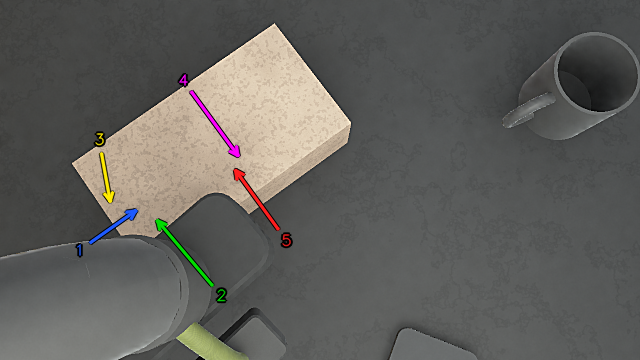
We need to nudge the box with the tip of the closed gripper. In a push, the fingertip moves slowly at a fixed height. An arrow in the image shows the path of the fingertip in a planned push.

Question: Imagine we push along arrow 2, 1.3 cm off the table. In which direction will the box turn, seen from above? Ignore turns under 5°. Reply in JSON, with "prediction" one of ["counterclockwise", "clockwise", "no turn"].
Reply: {"prediction": "clockwise"}
